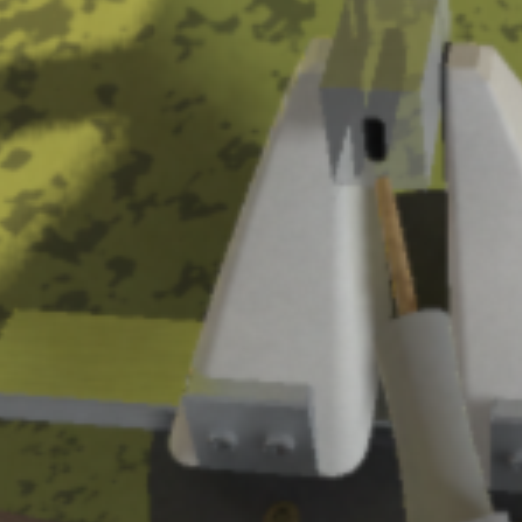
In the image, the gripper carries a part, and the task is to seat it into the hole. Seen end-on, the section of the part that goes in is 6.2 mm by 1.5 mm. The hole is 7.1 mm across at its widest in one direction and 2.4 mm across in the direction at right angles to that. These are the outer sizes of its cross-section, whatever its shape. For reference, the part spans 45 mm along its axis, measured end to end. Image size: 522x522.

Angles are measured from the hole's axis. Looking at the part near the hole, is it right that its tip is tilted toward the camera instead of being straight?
Yes
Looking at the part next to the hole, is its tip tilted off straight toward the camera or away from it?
Its tip is tilted off toward the camera.
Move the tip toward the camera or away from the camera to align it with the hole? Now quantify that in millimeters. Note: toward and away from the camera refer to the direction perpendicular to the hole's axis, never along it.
5.6 mm away
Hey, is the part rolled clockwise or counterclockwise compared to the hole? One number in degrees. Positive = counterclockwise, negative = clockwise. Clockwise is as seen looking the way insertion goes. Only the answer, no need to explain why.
0.0
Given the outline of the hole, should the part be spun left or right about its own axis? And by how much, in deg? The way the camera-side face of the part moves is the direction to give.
0.0°
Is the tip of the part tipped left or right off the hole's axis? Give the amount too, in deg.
21.4° left
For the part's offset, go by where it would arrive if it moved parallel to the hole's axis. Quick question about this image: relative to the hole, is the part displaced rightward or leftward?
It's displaced rightward.
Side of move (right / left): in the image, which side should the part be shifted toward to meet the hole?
Left
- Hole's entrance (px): (375, 140)
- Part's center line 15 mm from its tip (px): (416, 353)
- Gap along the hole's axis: 10.5 mm
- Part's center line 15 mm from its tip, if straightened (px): (351, 346)
